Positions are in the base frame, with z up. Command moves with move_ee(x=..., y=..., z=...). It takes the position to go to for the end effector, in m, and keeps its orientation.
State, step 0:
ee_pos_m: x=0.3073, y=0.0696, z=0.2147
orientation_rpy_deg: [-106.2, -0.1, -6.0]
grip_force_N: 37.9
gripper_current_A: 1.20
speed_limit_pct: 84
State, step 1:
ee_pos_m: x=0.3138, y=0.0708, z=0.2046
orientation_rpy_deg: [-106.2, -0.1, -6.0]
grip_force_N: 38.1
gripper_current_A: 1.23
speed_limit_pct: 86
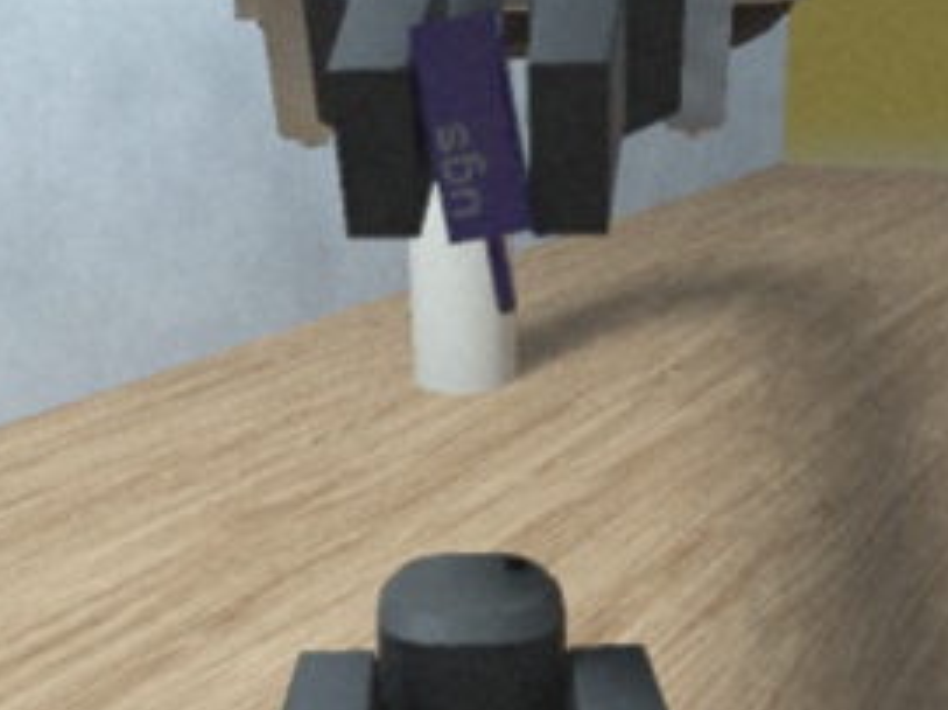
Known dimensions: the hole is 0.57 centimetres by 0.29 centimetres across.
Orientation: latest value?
[-106.2, -0.1, -6.0]

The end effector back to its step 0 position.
move_ee(x=0.3073, y=0.0696, z=0.2147)

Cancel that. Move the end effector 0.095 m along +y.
move_ee(x=0.3138, y=0.1658, z=0.2046)
